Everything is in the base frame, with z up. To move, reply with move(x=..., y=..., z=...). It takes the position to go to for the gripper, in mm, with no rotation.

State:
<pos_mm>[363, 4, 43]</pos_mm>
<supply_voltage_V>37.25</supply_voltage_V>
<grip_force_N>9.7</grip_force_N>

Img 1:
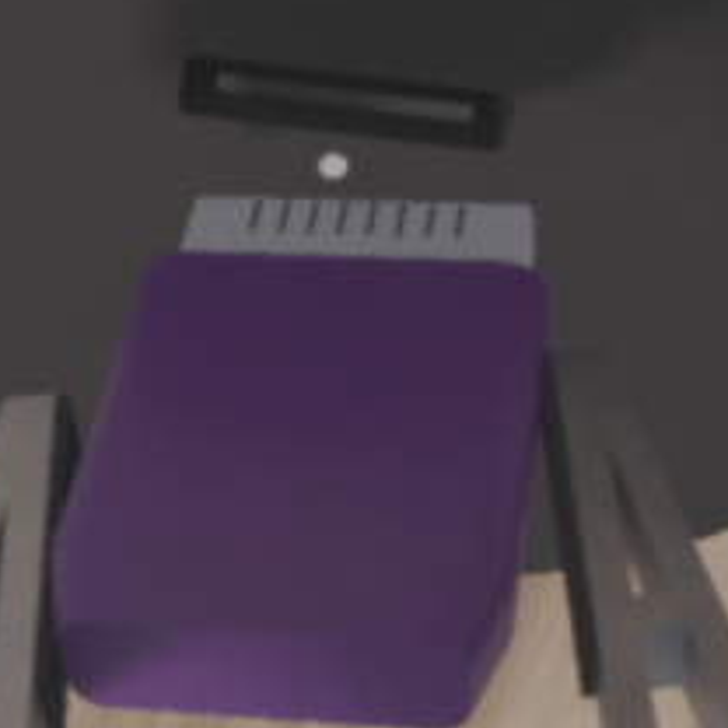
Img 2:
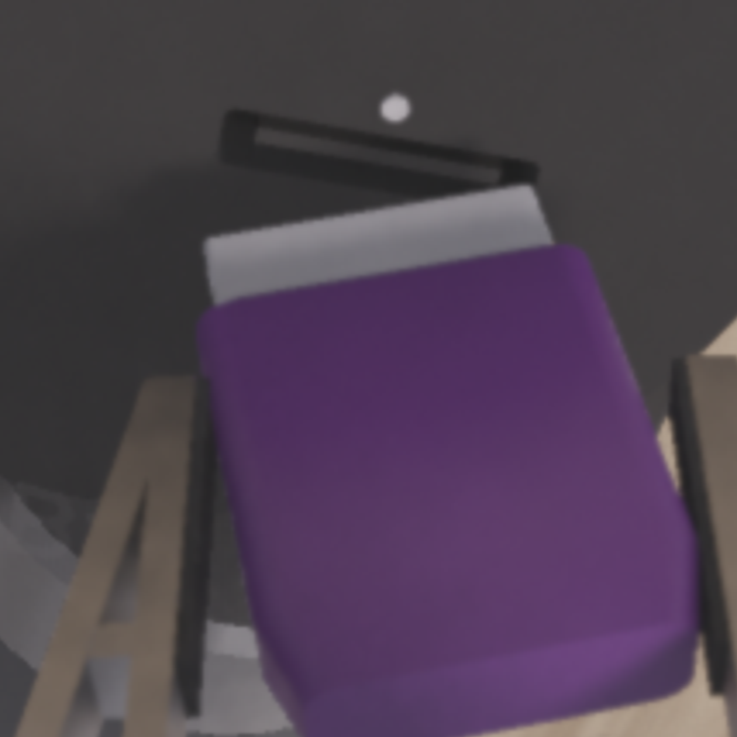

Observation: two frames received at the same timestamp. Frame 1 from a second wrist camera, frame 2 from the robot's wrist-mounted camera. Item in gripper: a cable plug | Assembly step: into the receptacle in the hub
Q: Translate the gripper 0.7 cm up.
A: move(x=363, y=4, z=50)
